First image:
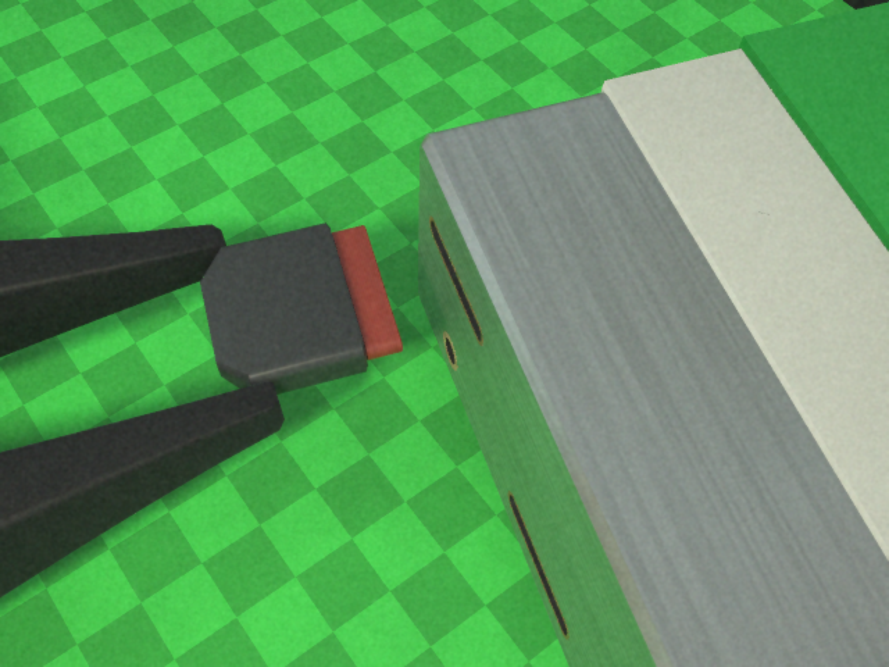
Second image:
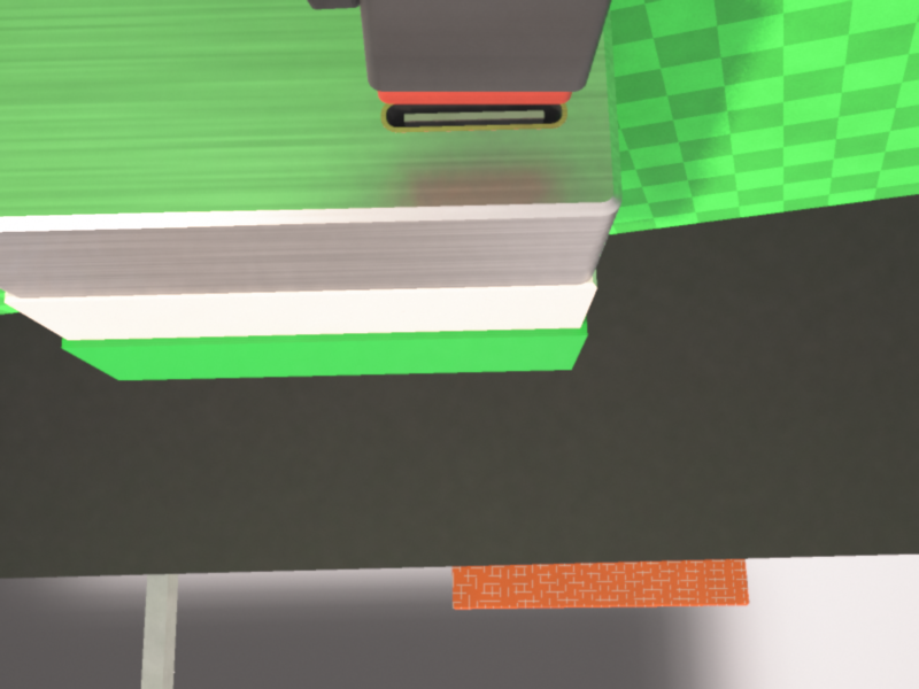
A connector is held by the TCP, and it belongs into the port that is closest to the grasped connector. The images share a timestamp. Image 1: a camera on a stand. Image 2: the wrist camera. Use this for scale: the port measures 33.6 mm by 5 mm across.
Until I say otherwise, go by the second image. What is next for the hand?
Tilt the connector's rear end 3° left and 2° toward the camera, pivoting on its leading end. Move the connector 5 mm away from the camera. Then slide it straight in.
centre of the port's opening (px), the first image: (455, 279)
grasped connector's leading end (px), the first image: (383, 286)
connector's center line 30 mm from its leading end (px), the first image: (246, 319)
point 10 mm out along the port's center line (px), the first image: (413, 290)
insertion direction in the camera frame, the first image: [0.94, -0.27, 0.20]
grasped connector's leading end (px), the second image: (474, 92)
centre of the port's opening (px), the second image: (474, 113)
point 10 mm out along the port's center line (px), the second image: (474, 87)
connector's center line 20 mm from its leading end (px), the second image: (481, 21)
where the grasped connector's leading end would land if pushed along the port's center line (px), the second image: (474, 137)
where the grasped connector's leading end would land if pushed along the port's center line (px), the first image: (456, 266)

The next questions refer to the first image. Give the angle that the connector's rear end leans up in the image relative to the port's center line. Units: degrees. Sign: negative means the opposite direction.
1

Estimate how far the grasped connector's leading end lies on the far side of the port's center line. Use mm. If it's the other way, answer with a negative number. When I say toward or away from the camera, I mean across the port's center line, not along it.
-4
